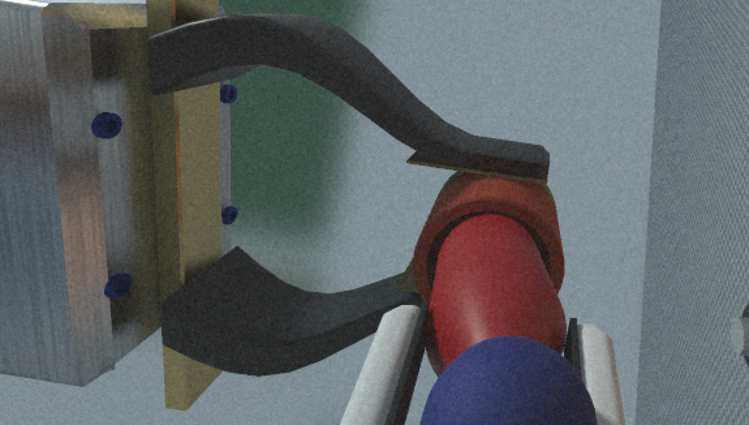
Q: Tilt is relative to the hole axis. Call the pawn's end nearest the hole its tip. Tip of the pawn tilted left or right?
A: Left
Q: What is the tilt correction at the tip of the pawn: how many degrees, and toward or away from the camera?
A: 11° toward the camera
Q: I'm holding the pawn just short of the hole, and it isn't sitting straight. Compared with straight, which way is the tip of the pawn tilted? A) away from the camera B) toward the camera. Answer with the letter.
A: A
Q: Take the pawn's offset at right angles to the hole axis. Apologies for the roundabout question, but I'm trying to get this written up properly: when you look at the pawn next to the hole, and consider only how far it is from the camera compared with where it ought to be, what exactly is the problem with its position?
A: It's too close to the camera
